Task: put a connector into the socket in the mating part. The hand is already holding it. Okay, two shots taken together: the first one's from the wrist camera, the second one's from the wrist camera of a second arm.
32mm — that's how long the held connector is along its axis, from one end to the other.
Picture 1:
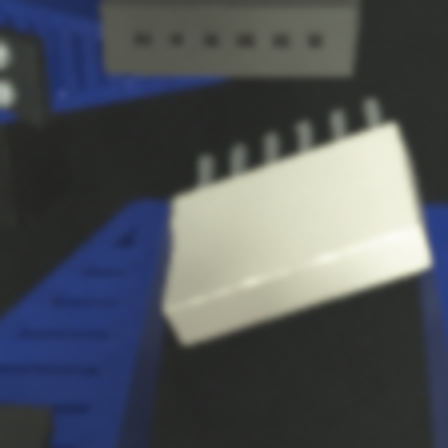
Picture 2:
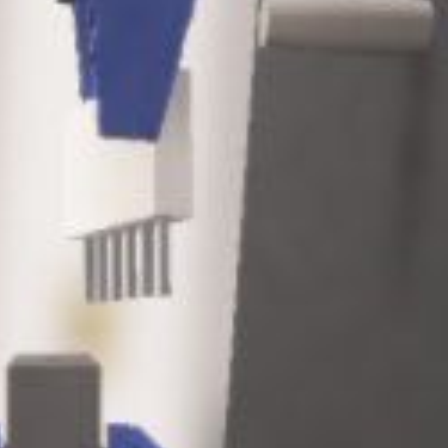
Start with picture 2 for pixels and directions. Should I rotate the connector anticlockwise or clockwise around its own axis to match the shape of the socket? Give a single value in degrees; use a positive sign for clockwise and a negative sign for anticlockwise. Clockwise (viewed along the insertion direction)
+21.9
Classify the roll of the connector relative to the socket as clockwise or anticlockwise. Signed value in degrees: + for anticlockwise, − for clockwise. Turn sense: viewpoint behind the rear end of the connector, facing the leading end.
+21.9
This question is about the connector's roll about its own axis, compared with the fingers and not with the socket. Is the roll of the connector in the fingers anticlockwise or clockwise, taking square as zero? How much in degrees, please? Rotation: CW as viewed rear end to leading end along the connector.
anticlockwise, 21.9 deg
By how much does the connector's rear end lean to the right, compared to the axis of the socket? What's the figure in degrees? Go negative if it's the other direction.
+0.5
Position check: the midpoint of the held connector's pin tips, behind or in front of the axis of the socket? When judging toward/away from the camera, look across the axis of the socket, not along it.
behind
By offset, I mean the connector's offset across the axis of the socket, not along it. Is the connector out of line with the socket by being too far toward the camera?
No
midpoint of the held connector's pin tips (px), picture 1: (288, 133)
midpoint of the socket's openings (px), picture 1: (228, 41)
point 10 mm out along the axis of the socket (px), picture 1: (225, 76)
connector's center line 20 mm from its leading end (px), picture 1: (294, 222)
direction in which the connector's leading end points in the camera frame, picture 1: [-0.05, -0.44, 0.90]
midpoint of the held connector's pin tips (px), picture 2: (122, 300)
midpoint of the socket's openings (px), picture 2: (53, 358)
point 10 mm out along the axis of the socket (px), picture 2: (53, 286)
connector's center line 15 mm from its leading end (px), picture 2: (122, 201)
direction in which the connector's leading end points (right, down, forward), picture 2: [-0.01, 0.99, -0.13]
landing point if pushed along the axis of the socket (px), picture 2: (122, 355)
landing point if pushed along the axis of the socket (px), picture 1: (288, 102)
